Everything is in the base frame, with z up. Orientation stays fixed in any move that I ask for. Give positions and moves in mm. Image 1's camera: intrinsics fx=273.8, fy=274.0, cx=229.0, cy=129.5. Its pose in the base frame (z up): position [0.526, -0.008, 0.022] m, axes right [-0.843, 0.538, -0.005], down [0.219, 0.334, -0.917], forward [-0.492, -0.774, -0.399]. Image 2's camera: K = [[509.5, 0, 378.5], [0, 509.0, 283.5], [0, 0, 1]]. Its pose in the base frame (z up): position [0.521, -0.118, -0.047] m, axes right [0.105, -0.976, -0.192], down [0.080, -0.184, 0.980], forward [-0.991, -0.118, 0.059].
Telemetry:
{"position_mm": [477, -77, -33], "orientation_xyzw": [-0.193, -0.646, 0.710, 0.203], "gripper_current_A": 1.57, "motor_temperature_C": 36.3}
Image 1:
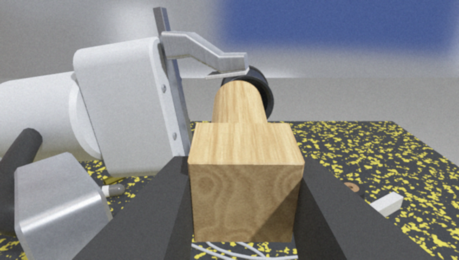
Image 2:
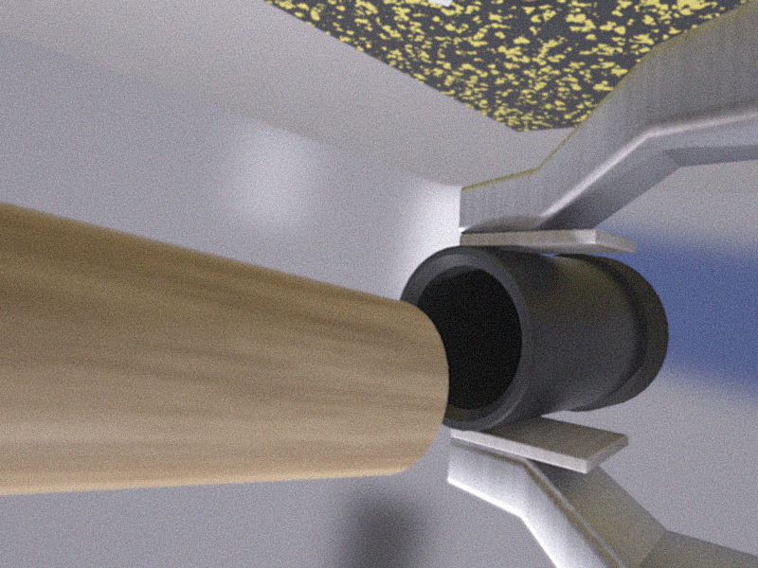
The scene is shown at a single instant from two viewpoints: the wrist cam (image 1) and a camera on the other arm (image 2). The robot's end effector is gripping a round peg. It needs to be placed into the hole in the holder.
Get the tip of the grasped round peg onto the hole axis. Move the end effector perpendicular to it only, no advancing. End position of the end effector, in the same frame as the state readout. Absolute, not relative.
[472, -73, -38]

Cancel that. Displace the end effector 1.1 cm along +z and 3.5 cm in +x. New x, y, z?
[512, -77, -22]
